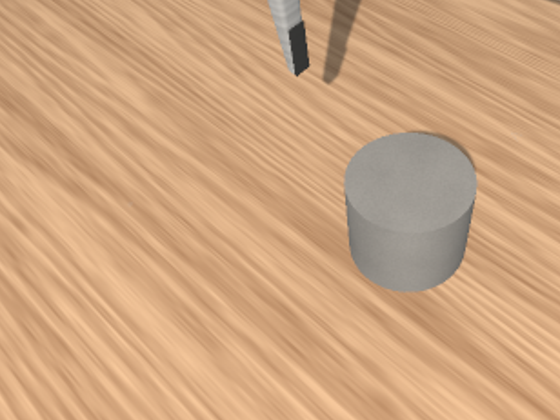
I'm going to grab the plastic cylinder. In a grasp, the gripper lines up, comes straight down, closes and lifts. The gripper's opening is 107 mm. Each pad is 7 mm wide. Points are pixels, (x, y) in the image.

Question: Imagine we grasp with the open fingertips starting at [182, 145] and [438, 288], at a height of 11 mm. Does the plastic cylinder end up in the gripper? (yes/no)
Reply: no
